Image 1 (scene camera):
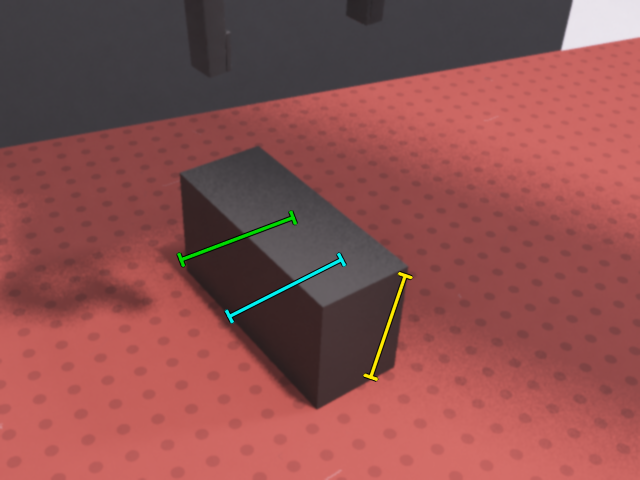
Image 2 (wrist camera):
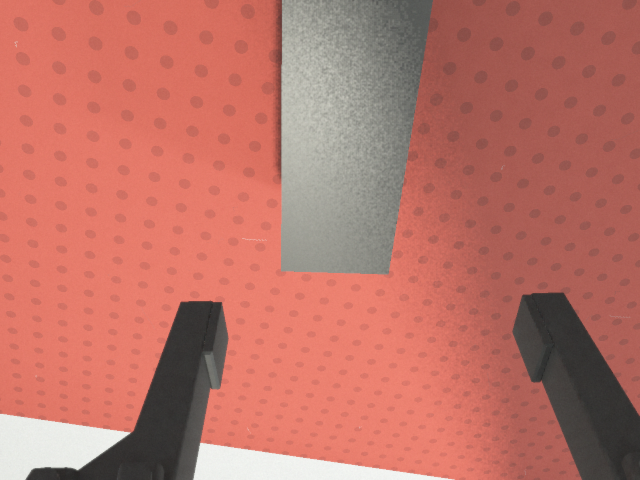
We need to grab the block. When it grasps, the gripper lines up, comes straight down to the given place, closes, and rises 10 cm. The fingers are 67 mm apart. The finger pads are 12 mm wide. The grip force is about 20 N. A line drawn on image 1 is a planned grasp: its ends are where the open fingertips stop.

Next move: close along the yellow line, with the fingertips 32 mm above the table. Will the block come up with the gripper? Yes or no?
No

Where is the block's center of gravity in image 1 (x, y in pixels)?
(285, 268)
